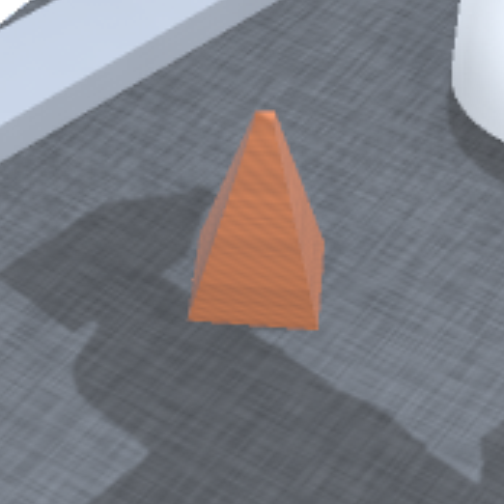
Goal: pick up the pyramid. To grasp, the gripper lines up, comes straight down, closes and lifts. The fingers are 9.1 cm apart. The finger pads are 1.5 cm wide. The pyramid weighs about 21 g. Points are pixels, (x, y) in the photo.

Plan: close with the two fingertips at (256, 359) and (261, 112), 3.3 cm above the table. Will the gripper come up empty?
No
